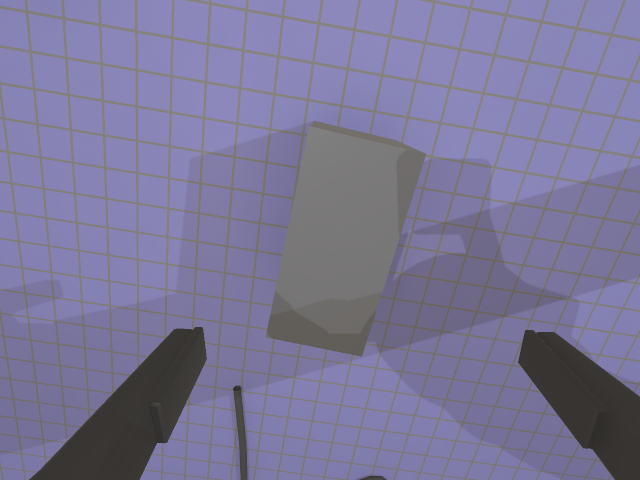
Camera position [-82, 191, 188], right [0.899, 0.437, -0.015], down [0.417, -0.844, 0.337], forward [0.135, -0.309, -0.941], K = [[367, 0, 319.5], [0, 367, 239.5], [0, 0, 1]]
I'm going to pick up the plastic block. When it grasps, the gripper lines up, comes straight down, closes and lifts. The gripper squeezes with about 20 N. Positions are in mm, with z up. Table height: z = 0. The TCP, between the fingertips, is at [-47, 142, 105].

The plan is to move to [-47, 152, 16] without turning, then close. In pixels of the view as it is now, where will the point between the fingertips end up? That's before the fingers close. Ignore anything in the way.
[353, 218]

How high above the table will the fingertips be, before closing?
16 mm

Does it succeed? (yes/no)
yes
